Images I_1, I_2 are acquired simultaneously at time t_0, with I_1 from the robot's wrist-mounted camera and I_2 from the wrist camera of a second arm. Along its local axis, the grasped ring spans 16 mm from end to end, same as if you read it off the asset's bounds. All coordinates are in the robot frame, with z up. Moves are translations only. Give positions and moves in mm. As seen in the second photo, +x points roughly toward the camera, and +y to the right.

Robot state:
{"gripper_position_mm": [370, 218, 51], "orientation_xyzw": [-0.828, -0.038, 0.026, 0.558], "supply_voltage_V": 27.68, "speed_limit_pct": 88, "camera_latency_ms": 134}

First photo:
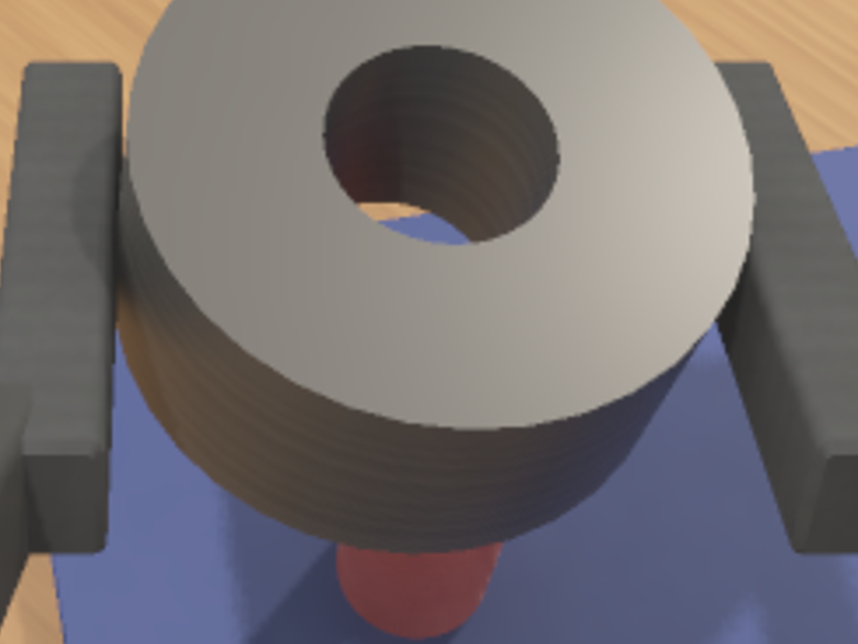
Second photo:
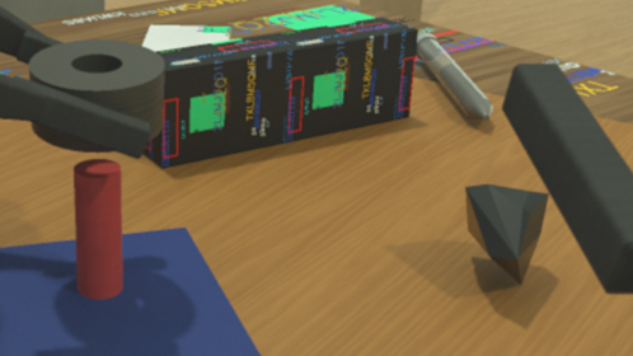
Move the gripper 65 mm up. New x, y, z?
[370, 218, 116]

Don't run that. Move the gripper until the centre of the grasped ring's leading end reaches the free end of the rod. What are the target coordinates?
[376, 218, 41]
